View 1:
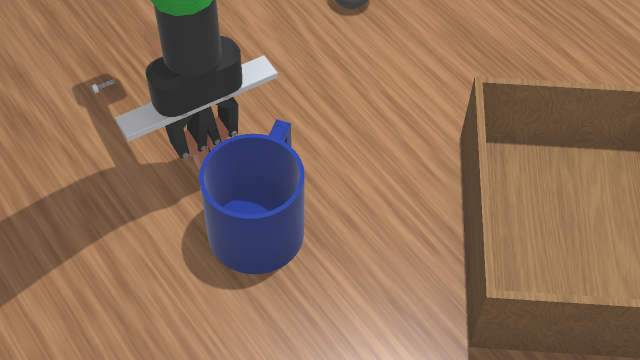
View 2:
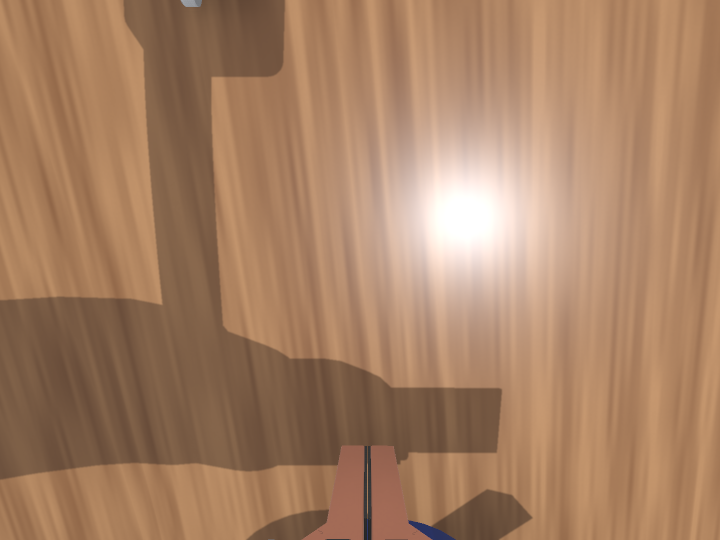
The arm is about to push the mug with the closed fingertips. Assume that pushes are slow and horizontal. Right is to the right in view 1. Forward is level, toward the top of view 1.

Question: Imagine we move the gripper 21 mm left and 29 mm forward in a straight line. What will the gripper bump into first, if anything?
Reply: Nothing
